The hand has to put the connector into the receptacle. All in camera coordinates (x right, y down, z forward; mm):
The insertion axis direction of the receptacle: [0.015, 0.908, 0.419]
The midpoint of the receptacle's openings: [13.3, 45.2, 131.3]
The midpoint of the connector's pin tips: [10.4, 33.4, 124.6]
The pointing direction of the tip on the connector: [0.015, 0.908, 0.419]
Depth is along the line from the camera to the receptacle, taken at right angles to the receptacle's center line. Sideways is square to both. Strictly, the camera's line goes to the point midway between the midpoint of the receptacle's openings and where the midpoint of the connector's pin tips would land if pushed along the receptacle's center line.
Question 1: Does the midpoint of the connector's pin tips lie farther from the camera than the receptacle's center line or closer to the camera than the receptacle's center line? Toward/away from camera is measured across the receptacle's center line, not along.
closer
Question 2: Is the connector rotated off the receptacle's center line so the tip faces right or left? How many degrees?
0 deg
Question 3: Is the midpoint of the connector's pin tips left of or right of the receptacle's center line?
left
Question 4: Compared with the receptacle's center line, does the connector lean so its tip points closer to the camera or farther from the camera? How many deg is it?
0 deg
